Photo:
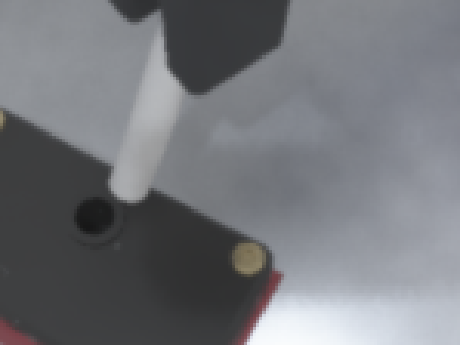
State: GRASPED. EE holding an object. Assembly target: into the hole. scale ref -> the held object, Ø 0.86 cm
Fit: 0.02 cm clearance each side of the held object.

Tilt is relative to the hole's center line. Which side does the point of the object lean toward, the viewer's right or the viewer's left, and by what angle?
The viewer's left, 20°

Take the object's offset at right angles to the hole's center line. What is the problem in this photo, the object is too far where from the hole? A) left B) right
B

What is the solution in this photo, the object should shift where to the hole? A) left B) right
A

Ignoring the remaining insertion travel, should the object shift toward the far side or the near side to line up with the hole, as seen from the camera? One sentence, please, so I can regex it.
It should shift toward the near side.

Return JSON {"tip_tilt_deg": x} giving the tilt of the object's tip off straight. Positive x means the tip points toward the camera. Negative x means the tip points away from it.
{"tip_tilt_deg": 6}
